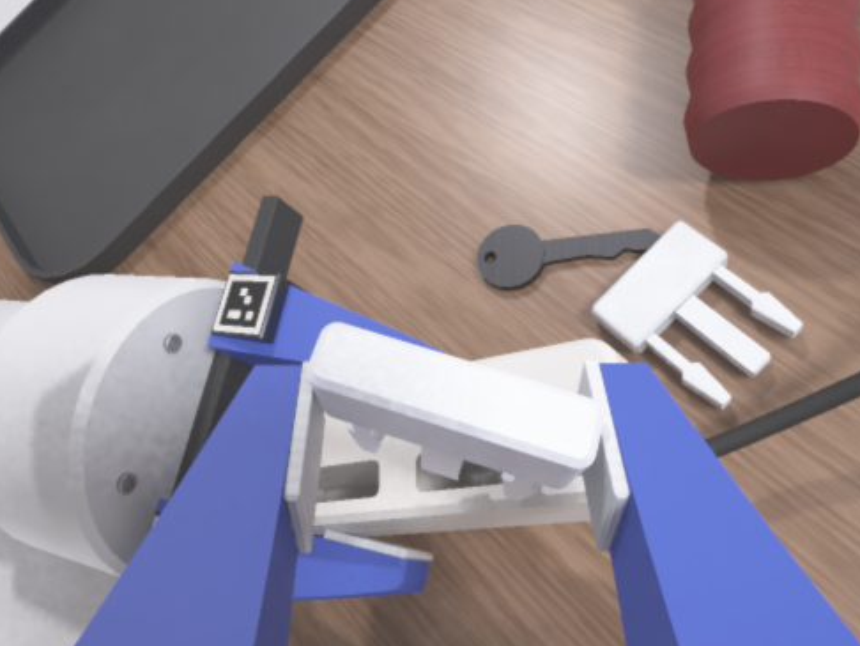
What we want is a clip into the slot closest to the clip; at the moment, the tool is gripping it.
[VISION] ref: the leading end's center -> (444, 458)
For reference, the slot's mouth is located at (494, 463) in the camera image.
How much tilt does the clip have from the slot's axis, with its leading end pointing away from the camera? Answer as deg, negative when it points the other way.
30

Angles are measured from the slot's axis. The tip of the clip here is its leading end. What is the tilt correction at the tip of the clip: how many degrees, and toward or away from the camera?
30° toward the camera

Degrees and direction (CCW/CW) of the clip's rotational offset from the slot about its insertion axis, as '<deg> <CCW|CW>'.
18 CW

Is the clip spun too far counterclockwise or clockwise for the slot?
Clockwise

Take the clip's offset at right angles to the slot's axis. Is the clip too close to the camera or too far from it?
Too far

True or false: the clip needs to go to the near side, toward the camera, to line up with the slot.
True

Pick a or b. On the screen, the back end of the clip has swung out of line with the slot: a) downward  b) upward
b

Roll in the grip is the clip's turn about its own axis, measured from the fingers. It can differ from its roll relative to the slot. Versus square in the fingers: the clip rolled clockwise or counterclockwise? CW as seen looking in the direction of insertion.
clockwise
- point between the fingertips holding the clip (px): (449, 389)
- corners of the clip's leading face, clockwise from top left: (370, 417), (529, 468), (521, 501), (359, 448)
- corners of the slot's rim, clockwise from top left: (415, 454), (582, 431), (586, 475), (415, 493)
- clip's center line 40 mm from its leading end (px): (452, 395)
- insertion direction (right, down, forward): [0.54, 0.35, 0.77]
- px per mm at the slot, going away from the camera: 5.0
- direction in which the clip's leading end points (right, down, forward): [0.01, 0.41, 0.91]
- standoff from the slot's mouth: 10 mm
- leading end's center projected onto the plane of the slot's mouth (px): (471, 467)
